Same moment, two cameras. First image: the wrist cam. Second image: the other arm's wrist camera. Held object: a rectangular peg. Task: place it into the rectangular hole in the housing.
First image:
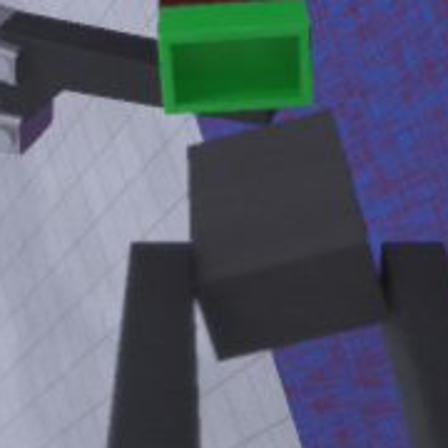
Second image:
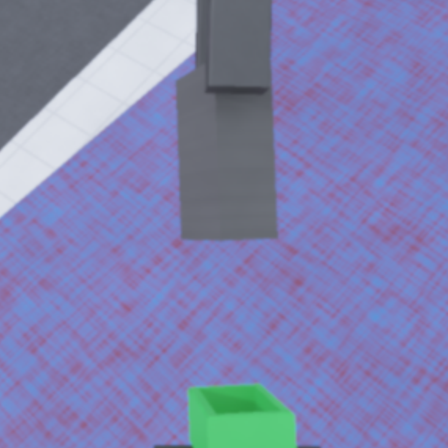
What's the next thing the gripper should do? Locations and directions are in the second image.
Roll the rectangular peg 12 degrees clockwise, as seen from its rear end. Shift the rectangular peg 0.001 m to the right and 0.003 m toward the viewer. Then guide it straight in.
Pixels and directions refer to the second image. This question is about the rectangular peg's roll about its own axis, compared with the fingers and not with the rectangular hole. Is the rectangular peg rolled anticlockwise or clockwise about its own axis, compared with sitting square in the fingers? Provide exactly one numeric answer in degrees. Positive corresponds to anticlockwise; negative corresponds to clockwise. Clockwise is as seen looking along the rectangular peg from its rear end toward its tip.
+16
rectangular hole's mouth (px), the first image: [236, 70]
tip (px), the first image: [269, 160]
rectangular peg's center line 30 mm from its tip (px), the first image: [290, 300]
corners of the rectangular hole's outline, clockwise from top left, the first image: [169, 43], [299, 34], [303, 97], [174, 105]
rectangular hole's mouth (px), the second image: [236, 398]
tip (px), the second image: [226, 239]
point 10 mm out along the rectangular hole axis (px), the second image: [234, 341]
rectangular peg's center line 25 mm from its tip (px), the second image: [221, 101]
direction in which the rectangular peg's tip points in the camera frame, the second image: [0.03, 1.00, -0.03]
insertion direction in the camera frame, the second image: [0.03, 1.00, -0.03]
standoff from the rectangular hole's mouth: 0.028 m
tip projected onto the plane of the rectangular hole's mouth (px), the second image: [232, 395]
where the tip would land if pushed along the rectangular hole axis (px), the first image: [254, 67]
